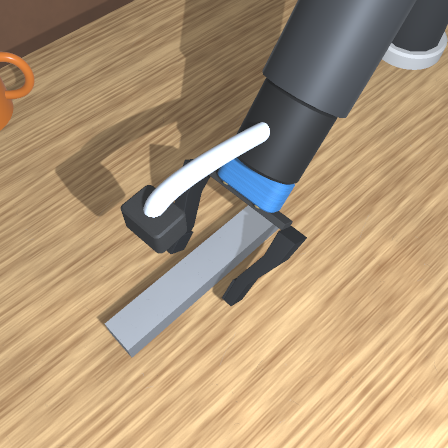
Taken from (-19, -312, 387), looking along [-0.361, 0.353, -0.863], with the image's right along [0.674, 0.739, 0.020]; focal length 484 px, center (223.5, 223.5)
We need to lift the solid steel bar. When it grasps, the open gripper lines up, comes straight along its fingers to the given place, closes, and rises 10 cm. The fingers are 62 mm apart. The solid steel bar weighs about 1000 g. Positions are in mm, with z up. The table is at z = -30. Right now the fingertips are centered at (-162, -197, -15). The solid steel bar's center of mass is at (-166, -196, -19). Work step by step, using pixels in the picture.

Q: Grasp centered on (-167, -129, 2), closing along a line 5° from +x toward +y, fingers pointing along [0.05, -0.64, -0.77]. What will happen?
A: Open fingertips: (229, 198) and (279, 237)
Their height above the table: 32 mm
Way in: clear.
Between the pads: nothing. They close 4 mm short of it.
Answer: The fingers miss it, and close on air.
